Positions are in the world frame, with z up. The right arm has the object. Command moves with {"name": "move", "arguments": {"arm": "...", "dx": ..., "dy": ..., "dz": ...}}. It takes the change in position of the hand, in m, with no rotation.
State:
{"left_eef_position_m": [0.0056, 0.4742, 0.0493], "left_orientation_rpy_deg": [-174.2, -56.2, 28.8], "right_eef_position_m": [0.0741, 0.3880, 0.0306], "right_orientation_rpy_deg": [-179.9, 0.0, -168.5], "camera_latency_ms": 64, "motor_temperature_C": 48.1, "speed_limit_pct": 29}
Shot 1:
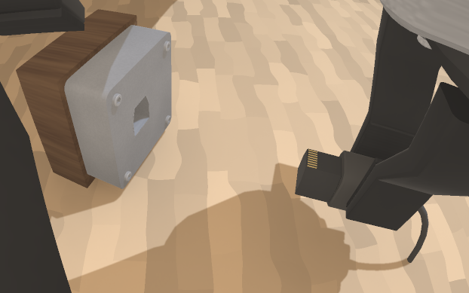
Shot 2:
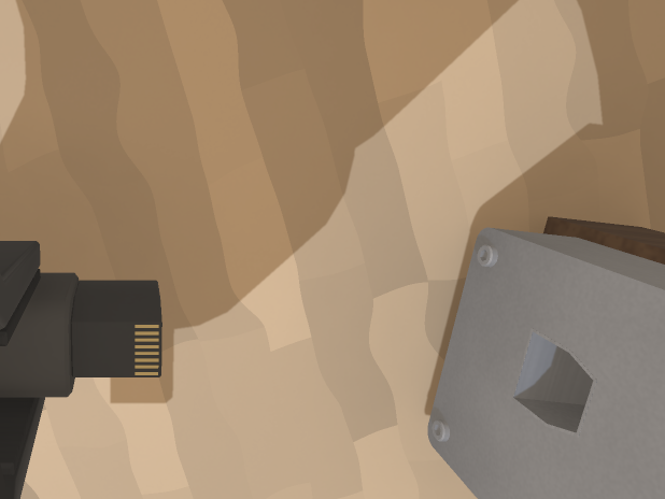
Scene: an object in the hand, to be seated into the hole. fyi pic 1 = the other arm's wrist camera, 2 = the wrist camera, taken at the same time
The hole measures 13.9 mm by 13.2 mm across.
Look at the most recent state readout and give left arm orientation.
[-174.2, -56.2, 28.8]
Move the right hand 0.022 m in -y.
{"name": "move", "arguments": {"arm": "right", "dx": 0.0000, "dy": -0.0220, "dz": 0.0000}}
